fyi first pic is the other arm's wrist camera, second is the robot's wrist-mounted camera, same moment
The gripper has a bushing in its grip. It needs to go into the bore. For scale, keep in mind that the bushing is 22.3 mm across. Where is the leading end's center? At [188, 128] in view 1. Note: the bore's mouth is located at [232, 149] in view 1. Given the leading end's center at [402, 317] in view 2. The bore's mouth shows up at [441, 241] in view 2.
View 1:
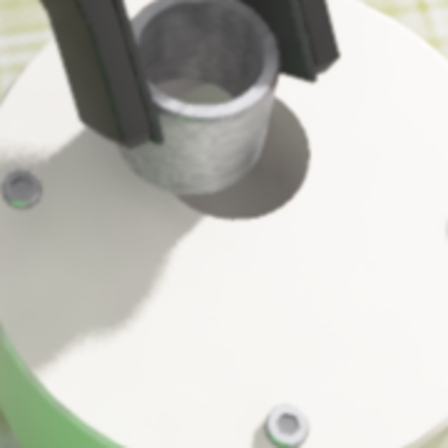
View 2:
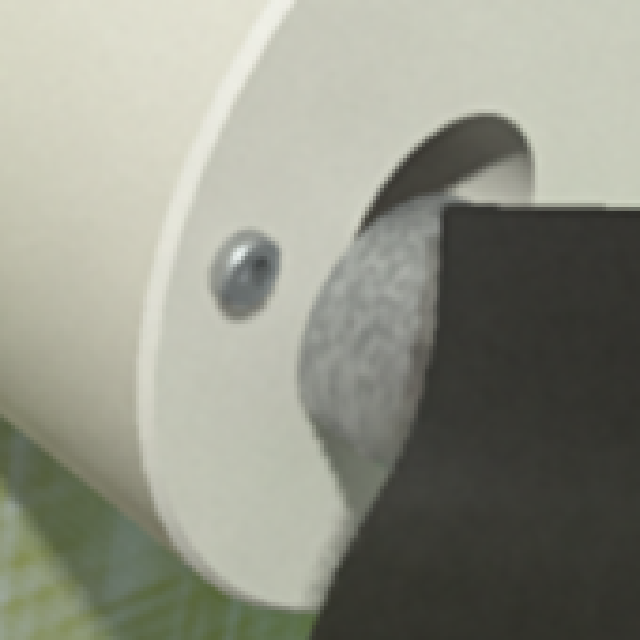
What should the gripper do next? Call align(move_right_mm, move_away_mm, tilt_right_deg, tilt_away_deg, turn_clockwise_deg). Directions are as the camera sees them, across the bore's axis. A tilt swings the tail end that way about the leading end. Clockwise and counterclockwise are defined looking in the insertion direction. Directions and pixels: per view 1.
align(6.9, -1.7, -1, -4, 0)

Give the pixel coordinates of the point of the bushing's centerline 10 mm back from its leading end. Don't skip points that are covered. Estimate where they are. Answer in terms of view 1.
[194, 91]

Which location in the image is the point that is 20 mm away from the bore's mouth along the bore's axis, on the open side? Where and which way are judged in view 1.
[246, 81]

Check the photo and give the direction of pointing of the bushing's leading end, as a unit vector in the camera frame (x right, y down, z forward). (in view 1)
[-0.03, 0.57, 0.82]

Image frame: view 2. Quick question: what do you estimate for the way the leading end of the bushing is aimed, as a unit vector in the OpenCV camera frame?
[-0.69, -0.48, 0.54]

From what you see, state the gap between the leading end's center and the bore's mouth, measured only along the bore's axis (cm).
0.10

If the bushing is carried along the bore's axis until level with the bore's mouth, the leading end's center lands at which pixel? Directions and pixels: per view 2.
[393, 312]

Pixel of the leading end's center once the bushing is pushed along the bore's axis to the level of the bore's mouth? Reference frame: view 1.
[188, 131]
